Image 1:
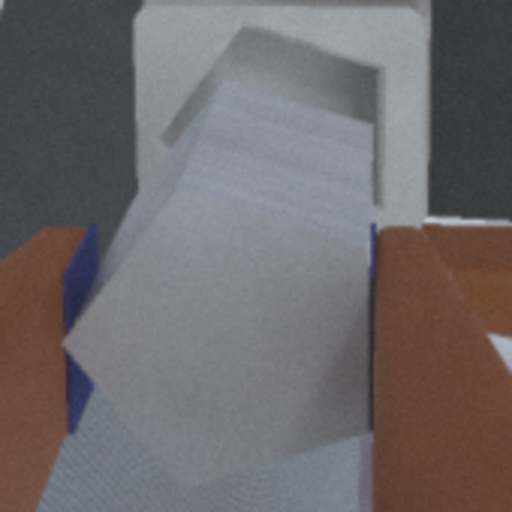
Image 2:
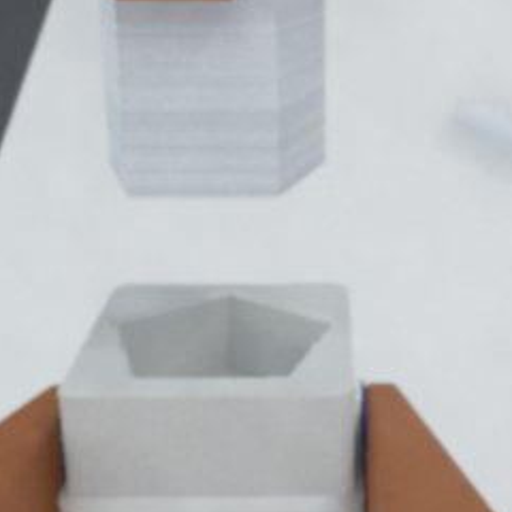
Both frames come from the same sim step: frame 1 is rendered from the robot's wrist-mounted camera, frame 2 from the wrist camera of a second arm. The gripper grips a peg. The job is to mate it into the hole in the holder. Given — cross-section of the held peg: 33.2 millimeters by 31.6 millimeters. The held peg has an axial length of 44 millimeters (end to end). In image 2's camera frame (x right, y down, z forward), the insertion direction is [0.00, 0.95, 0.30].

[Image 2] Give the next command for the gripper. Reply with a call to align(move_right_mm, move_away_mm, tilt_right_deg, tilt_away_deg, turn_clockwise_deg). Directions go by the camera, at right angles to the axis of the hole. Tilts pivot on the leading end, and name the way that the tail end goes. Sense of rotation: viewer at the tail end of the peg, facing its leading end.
align(0.0, 0.0, 0, 0, 0)
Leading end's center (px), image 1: [266, 198]
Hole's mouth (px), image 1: [280, 139]
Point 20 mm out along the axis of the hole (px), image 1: [270, 183]
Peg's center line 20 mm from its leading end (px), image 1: [252, 255]
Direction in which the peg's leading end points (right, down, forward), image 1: [-0.05, -0.18, 0.98]
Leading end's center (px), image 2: [214, 171]
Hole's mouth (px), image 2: [220, 332]
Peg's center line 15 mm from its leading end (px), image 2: [210, 71]
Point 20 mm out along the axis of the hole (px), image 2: [215, 211]
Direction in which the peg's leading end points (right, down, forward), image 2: [0.00, 0.95, 0.30]
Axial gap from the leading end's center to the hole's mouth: 26.2 mm
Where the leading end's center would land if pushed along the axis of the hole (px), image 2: [220, 332]
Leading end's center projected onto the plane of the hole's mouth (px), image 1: [280, 139]
